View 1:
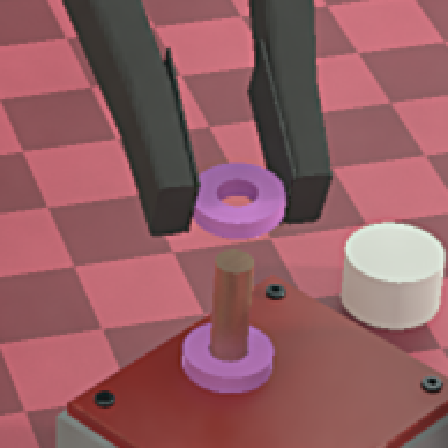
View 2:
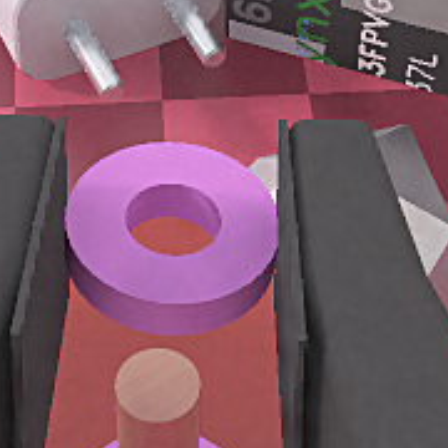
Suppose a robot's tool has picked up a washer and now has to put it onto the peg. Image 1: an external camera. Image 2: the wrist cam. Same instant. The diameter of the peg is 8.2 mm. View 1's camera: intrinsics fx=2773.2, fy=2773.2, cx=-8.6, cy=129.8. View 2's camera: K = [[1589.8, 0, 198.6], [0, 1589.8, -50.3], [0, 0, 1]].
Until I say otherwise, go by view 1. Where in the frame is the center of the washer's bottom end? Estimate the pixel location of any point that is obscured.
(237, 209)
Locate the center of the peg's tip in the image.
(234, 261)
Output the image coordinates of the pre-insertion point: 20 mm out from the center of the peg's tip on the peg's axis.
(240, 183)
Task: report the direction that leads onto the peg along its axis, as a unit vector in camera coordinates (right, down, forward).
[-0.01, 0.83, 0.56]
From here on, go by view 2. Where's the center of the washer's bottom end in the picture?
(170, 252)
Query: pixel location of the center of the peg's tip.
(157, 384)
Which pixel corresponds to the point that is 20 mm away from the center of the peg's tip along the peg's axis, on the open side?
(154, 255)
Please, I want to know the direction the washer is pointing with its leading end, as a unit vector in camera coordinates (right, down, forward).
[-0.07, 0.79, 0.61]
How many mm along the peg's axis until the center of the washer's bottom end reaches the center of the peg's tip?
16 mm
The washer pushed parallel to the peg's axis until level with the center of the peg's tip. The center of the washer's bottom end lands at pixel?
(171, 353)
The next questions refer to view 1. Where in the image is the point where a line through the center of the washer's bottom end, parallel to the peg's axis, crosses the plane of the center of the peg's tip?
(232, 271)
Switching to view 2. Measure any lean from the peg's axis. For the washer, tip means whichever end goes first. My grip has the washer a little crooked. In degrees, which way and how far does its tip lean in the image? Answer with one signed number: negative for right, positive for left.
4°
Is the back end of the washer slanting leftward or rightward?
It slants rightward.
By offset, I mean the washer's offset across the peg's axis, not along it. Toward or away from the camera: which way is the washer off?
Away from the camera
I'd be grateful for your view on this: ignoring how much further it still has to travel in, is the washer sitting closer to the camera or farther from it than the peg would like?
farther
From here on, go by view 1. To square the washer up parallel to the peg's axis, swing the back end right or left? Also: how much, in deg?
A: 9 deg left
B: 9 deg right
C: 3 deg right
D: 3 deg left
C
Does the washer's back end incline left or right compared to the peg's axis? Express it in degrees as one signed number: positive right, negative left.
-3
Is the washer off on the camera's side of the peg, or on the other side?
the camera's side
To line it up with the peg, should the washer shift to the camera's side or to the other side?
the other side
